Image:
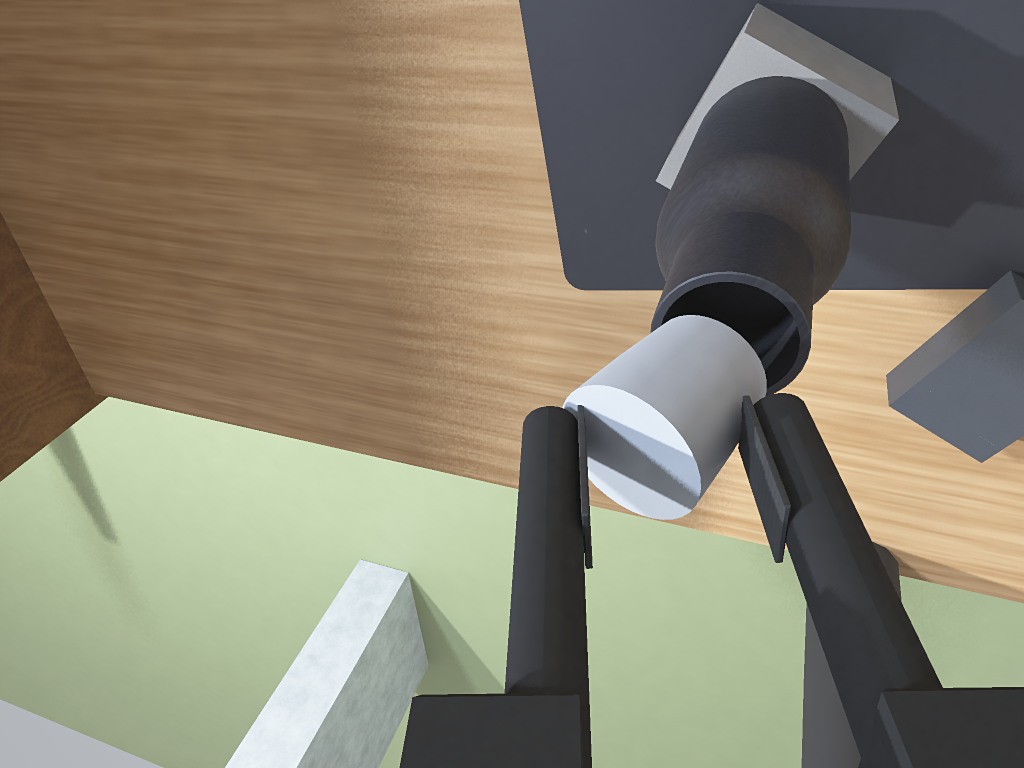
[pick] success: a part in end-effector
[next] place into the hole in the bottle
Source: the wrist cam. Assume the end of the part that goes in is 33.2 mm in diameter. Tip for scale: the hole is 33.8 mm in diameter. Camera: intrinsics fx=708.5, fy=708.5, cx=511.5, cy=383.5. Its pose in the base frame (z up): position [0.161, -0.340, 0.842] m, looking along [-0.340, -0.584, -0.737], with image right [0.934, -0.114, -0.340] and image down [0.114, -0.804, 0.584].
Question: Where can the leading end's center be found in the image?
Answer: [706, 370]
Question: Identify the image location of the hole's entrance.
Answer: [727, 341]
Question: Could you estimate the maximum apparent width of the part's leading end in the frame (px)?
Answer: 127
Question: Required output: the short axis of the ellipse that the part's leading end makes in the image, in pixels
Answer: 90
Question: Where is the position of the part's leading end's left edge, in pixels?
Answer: [653, 344]
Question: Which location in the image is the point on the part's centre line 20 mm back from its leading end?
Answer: [662, 416]
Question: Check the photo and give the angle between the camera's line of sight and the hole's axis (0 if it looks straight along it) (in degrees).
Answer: 33
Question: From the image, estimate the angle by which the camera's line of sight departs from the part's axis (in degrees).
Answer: 45
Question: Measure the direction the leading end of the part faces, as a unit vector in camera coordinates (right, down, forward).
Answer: [0.65, -0.53, 0.54]
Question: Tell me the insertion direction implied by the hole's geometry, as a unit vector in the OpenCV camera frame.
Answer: [0.34, -0.58, 0.74]
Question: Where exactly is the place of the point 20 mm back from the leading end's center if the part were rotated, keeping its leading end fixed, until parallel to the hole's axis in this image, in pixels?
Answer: [694, 422]
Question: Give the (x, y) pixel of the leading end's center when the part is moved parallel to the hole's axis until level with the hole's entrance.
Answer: [713, 341]
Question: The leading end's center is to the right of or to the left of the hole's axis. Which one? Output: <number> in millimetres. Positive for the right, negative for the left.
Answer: -3.3
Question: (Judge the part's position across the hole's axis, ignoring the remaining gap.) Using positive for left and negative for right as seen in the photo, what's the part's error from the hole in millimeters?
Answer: +3.3 mm
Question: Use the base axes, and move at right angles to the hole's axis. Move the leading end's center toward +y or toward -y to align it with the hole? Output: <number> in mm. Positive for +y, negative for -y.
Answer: 0.4
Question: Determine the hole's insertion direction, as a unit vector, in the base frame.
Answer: [0.00, 0.00, -1.00]
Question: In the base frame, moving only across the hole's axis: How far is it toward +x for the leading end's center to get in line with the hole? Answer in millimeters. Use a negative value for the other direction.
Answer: 3.3
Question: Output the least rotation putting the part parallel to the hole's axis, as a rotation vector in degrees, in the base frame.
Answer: [-2, 21, 0]
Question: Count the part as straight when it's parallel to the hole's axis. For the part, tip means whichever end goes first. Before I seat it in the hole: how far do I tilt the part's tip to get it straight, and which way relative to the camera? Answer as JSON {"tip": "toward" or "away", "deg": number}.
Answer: {"tip": "away", "deg": 5}
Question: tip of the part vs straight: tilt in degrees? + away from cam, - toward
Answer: -5°
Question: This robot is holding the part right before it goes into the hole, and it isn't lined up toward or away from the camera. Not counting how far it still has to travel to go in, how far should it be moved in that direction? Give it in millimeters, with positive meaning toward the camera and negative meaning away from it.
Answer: +0.8 mm
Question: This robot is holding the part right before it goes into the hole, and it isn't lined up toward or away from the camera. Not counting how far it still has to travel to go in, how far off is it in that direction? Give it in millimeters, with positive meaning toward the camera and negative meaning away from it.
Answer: -0.8 mm
